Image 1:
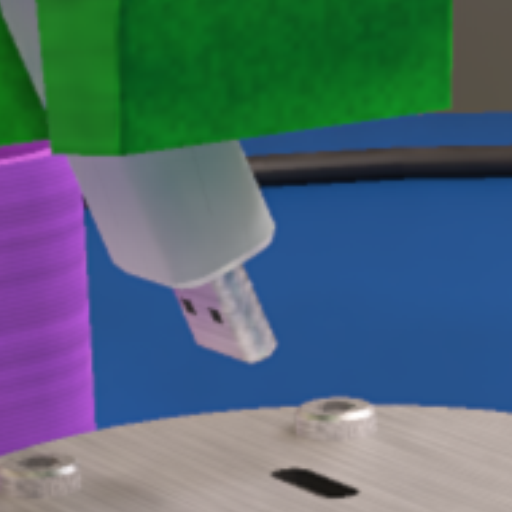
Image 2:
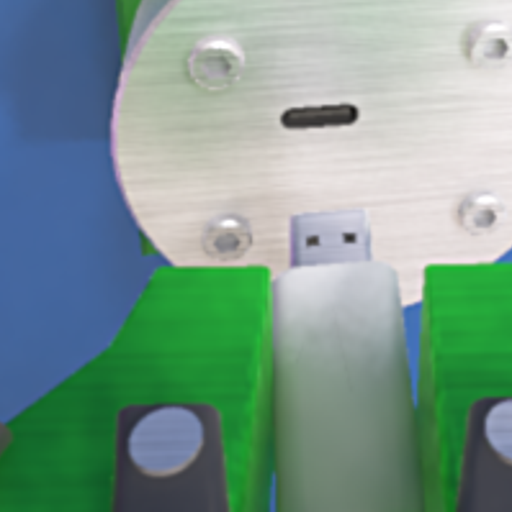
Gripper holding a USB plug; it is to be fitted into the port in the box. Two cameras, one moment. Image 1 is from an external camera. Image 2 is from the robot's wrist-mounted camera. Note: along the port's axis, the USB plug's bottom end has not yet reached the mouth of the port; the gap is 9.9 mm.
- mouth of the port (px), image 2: [320, 116]
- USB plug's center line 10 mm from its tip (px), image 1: [178, 210]
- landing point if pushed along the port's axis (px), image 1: [245, 497]
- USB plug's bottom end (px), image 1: [237, 345]
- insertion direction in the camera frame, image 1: [0.05, 0.99, 0.09]

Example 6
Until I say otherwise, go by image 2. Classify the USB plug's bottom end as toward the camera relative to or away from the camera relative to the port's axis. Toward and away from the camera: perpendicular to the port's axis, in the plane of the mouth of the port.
away

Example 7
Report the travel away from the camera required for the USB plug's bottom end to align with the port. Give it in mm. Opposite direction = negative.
-5.2
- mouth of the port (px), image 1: [314, 483]

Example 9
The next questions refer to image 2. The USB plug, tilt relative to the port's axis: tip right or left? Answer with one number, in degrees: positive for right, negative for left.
2

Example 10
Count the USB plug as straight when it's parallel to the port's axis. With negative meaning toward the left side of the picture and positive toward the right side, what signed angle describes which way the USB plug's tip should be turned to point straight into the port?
-2°
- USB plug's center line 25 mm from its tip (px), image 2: [349, 491]
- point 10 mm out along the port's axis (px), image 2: [327, 173]
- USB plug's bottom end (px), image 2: [328, 214]
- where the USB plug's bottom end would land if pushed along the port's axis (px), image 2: [321, 156]

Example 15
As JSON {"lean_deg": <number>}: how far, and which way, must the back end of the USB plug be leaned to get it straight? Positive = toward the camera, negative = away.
{"lean_deg": 22}

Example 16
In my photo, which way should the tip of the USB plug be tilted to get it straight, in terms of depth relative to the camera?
Away from the camera

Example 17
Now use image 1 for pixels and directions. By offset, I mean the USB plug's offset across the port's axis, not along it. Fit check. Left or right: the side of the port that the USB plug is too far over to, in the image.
Left
